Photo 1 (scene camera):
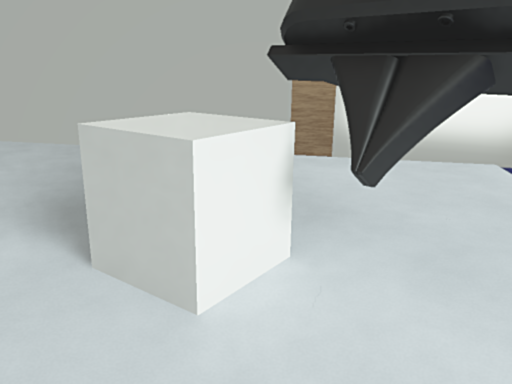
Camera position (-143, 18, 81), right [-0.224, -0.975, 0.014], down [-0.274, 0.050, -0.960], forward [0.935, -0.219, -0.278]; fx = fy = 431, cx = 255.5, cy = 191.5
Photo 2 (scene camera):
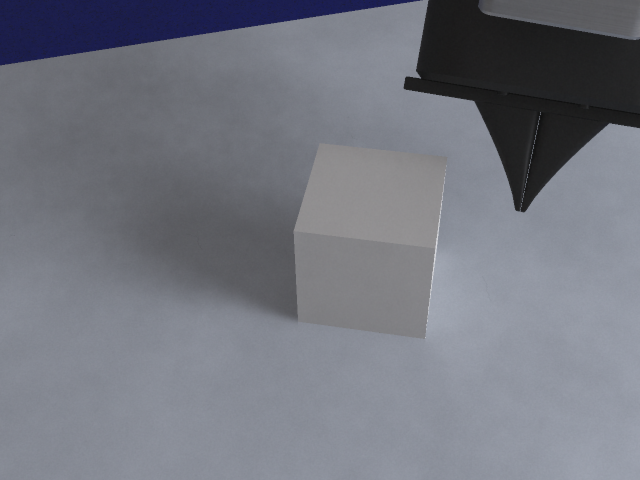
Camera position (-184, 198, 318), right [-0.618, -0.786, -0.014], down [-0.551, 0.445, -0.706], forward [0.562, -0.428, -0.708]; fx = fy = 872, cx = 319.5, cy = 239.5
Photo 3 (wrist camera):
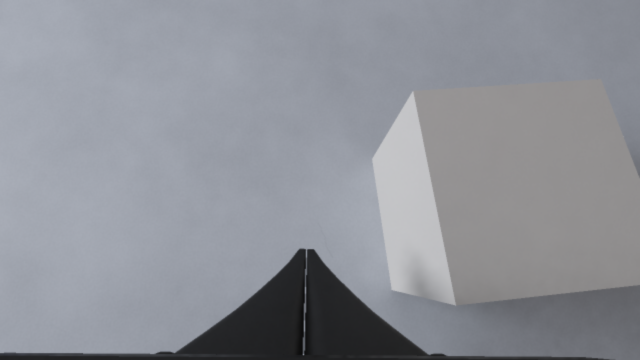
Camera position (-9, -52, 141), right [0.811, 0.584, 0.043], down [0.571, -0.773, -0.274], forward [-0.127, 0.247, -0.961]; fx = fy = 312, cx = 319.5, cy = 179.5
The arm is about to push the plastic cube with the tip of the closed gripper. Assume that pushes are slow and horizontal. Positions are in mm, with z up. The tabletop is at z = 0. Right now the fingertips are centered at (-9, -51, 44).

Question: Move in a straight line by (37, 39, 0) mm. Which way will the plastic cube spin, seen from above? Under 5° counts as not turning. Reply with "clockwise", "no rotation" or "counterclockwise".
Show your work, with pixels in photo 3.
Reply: The push goes from (306, 266) to (475, 232).
In photo 3, it goes mostly right.
The center of mass is at (479, 201). Projected to the push's height, it's at (501, 192).
The push's line passes below the center of mass.
Pushing right, below the center of mass, turns it counterclockwise.
Answer: counterclockwise

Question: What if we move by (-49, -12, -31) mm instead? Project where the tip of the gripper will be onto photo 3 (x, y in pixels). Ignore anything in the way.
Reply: (192, 218)
